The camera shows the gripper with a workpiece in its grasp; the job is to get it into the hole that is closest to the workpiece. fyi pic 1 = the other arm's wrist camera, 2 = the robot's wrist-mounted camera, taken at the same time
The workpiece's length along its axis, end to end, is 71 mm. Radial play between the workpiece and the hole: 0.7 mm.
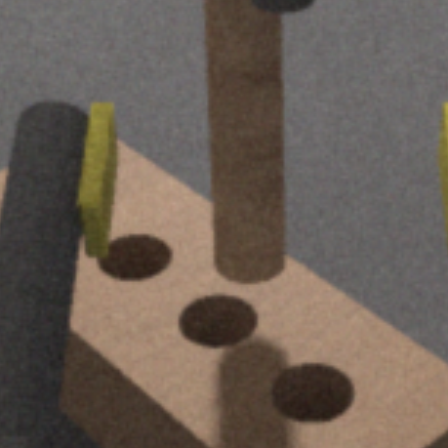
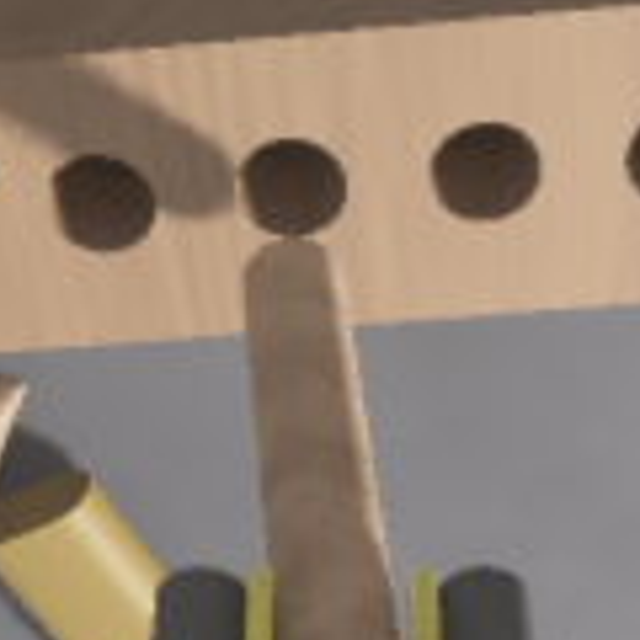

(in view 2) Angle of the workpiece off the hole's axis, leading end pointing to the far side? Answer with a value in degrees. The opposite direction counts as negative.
-4
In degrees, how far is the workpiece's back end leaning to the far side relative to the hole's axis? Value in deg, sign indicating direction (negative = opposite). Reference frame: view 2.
4
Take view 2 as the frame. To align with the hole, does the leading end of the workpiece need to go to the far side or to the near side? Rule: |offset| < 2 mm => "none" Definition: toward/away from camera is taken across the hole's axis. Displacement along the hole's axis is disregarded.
Near side
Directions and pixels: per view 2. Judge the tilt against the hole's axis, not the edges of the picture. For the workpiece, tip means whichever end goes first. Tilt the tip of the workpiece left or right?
Right
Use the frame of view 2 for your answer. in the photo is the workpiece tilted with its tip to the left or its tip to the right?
left
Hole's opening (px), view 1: (218, 320)
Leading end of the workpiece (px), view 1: (250, 267)
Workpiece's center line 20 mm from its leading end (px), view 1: (247, 158)
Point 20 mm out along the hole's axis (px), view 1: (212, 223)
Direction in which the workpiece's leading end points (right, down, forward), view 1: [0.01, 0.90, 0.43]
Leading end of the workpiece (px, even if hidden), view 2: (291, 275)
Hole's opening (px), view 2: (291, 188)
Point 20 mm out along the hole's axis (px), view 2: (287, 285)
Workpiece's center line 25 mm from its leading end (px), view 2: (309, 420)
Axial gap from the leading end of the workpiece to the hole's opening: 0.8 cm
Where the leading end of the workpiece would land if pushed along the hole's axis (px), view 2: (292, 238)
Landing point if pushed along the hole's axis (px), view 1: (251, 304)
